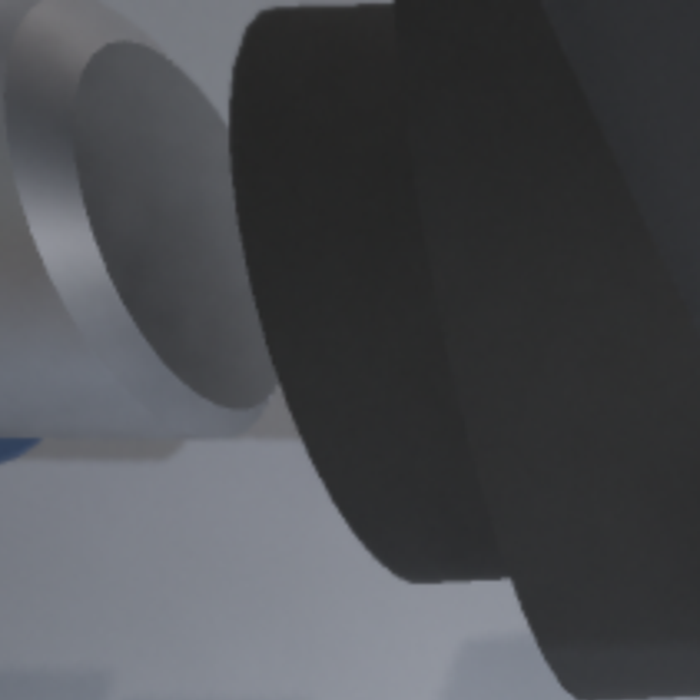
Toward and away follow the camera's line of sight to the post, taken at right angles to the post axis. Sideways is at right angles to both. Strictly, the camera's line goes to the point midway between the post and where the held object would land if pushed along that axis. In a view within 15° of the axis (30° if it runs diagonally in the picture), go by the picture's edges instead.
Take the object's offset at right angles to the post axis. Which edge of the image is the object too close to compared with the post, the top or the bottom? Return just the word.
bottom

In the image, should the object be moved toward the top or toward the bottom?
Top

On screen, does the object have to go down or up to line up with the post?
Up

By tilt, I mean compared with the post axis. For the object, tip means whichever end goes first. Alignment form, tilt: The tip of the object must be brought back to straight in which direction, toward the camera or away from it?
The tip must be brought back 5° away from the camera.

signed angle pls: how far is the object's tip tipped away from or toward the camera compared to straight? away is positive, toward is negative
-5°

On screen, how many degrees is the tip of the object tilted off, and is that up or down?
3°, down

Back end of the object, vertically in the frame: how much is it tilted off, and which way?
3°, up

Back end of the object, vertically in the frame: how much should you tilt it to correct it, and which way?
3°, down
